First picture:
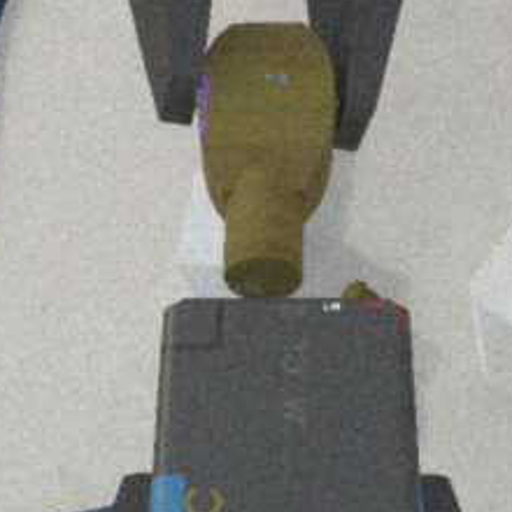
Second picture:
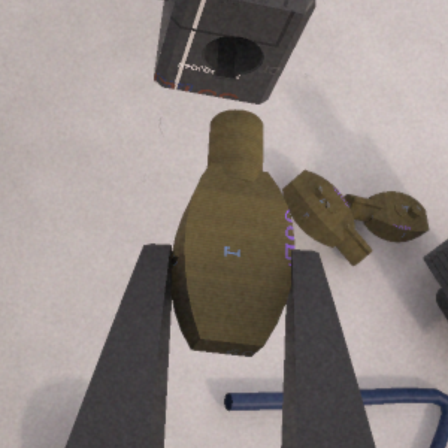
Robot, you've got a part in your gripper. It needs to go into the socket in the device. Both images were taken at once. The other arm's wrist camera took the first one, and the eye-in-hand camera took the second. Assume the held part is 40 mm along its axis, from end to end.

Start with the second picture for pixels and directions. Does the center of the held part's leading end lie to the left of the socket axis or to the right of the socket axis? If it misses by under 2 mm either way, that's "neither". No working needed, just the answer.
neither

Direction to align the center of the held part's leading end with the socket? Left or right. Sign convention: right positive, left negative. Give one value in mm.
-1.3

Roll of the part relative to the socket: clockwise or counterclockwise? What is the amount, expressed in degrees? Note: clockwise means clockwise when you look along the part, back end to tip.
Clockwise, 1°

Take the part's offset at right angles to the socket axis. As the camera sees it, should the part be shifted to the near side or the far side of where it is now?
the near side

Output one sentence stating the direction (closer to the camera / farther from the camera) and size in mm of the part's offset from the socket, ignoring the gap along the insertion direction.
The part is 1.9 mm farther from the camera.

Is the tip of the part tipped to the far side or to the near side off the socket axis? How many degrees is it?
0°
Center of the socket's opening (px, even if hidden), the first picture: [276, 375]
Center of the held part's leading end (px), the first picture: [263, 279]
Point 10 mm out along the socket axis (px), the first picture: [277, 298]
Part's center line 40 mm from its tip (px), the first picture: [268, 41]
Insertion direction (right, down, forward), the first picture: [0.00, 0.84, -0.54]
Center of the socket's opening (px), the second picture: [232, 56]
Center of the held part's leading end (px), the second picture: [237, 124]
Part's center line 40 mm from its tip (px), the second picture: [226, 346]
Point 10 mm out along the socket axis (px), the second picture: [230, 100]
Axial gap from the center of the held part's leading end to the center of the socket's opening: 13.6 mm
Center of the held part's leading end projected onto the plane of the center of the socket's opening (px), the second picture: [239, 63]
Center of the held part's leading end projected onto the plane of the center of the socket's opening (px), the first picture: [261, 382]
